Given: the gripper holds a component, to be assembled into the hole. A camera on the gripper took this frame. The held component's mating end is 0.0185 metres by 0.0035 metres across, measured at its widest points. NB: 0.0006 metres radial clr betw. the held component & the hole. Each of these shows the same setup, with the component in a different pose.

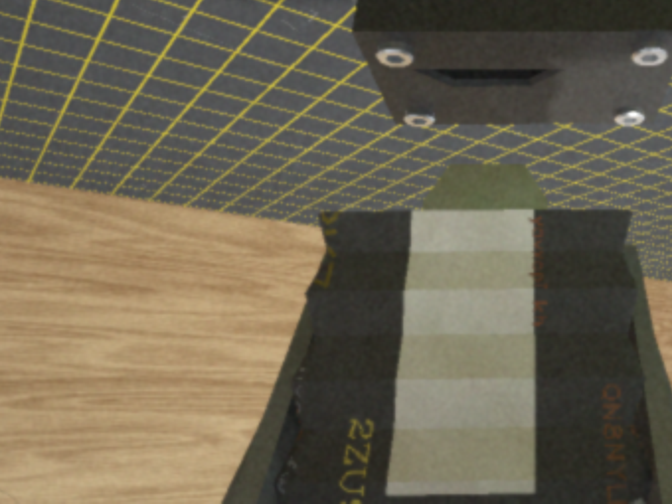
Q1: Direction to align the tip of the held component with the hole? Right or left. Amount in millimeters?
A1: 0.0 mm
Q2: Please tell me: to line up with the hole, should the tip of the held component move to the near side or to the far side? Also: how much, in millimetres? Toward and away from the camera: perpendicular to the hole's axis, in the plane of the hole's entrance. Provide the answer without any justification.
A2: 0.0 mm
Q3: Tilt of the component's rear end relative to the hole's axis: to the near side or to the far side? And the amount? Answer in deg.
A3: 0 degrees
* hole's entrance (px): (490, 78)

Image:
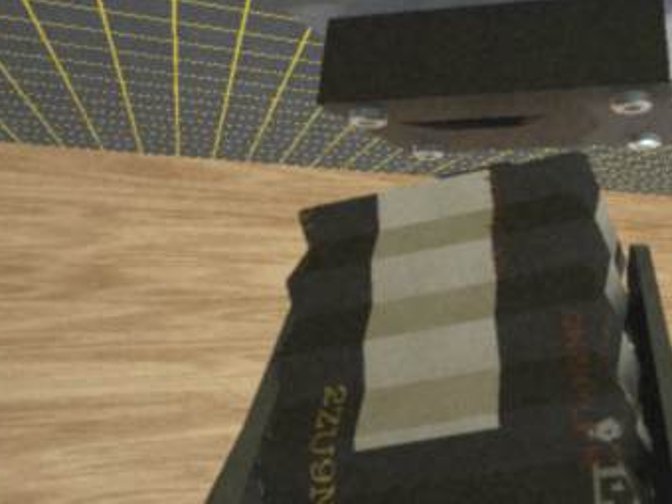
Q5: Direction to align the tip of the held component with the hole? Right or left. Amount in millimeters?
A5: left, 0.2 mm
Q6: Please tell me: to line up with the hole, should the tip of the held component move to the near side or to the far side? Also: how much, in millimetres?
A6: near side, 3.2 mm
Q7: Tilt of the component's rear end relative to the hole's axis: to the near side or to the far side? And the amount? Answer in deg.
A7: near side, 21 degrees
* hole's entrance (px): (477, 123)

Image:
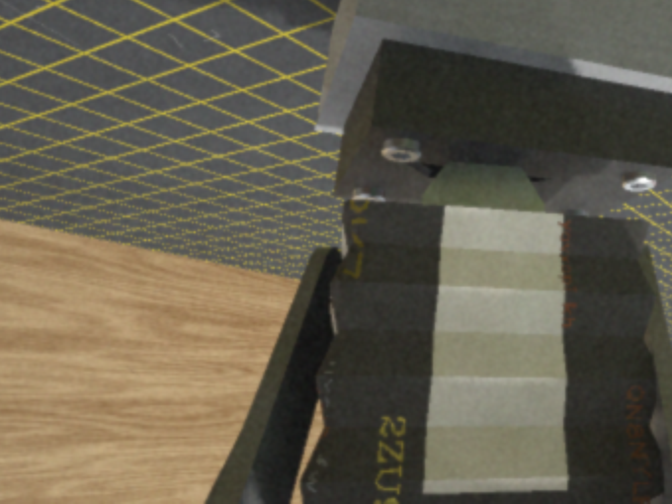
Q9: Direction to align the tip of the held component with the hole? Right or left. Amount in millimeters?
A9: left, 1.6 mm
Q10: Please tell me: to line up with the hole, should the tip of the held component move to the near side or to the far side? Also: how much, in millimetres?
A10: far side, 5.5 mm
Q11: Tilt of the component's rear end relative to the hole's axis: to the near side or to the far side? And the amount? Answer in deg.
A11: 0 degrees
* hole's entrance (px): (473, 176)

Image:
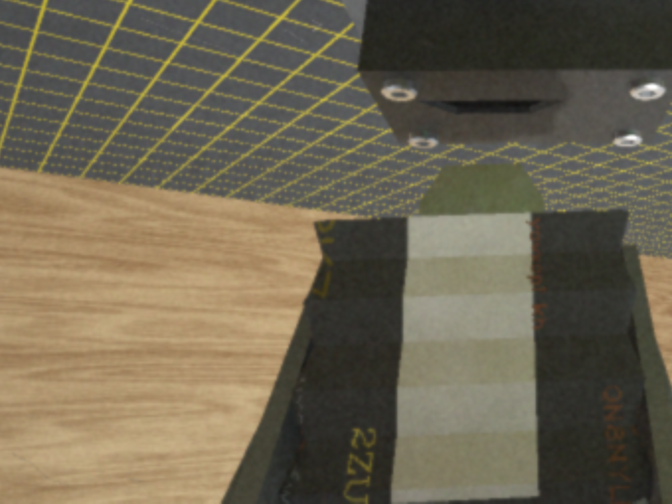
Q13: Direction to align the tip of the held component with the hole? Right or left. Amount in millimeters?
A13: right, 1.2 mm
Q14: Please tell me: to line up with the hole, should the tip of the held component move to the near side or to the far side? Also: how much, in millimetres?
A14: far side, 6.0 mm
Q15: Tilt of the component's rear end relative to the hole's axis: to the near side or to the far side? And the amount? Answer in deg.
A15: near side, 1 degree
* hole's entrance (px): (492, 107)

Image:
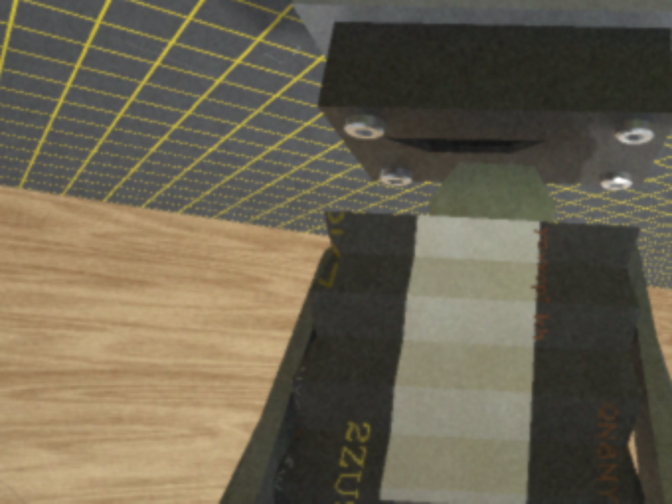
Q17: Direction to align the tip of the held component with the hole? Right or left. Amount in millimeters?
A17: left, 4.7 mm
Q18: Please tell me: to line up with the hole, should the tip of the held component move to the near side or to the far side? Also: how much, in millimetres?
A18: far side, 1.5 mm
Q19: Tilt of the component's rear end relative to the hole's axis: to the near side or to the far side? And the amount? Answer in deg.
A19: far side, 2 degrees
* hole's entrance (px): (467, 146)

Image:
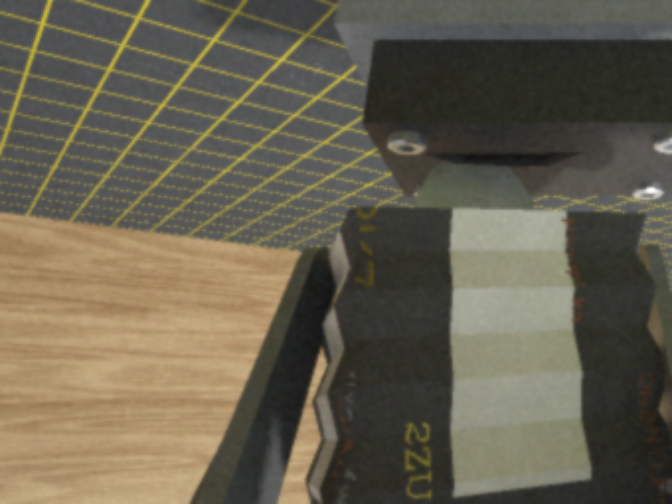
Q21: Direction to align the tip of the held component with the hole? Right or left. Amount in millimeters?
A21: right, 5.2 mm
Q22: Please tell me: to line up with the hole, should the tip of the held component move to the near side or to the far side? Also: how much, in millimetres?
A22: far side, 2.6 mm
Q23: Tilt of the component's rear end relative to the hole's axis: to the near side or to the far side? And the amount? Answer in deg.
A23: 0 degrees
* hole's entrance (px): (505, 160)
